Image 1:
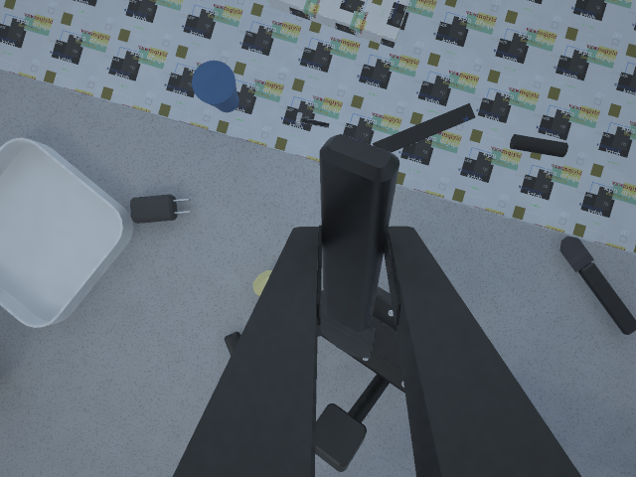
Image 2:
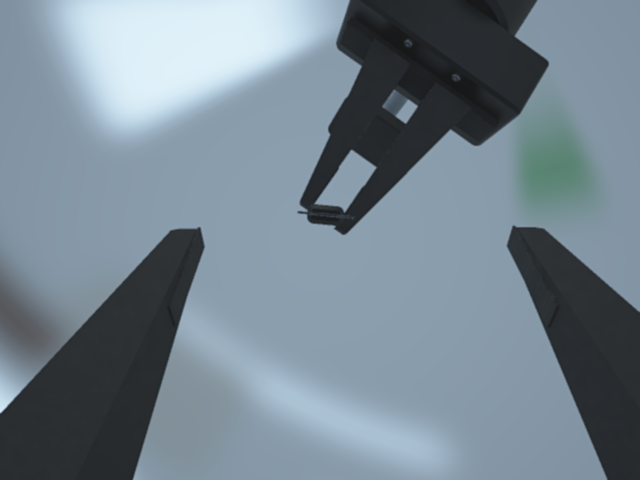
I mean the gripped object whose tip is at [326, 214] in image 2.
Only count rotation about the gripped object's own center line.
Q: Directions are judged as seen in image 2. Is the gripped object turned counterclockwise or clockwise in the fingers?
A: Counterclockwise
